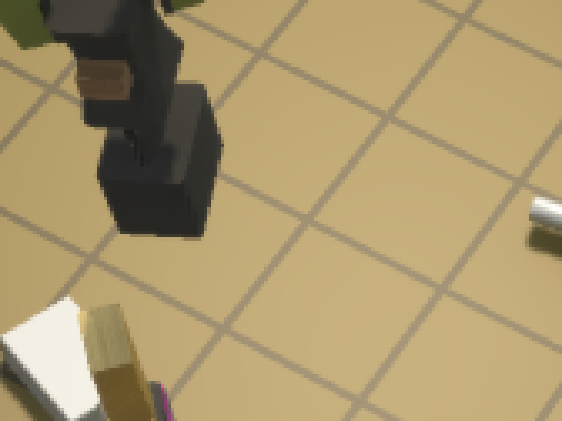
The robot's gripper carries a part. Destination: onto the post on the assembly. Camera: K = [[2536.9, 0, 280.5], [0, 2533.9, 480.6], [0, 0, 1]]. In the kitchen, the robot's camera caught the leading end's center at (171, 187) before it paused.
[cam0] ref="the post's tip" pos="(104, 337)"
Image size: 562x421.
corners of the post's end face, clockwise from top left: (76, 313), (118, 302), (132, 362), (89, 373)
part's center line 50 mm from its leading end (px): (120, 45)
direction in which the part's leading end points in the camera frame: [0.16, 0.45, 0.88]
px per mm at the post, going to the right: 4.8
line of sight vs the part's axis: 36 degrees
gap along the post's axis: 7 mm
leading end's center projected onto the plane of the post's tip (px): (176, 205)
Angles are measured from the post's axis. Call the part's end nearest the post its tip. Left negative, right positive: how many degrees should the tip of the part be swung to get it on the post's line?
-2°
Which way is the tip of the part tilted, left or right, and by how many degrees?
Right, 2 degrees
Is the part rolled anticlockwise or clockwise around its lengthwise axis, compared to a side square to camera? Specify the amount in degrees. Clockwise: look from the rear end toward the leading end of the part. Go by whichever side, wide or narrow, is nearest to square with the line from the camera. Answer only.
clockwise, 28 degrees
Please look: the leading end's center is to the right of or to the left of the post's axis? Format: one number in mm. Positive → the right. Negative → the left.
23
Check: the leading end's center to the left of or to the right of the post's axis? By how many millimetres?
right, 23 mm
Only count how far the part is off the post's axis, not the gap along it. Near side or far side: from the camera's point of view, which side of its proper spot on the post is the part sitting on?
Far side
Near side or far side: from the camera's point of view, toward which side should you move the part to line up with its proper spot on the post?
Near side
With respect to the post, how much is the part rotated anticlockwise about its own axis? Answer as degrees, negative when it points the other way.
-23
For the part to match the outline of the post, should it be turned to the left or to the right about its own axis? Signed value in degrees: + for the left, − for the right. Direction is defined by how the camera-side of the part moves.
-23
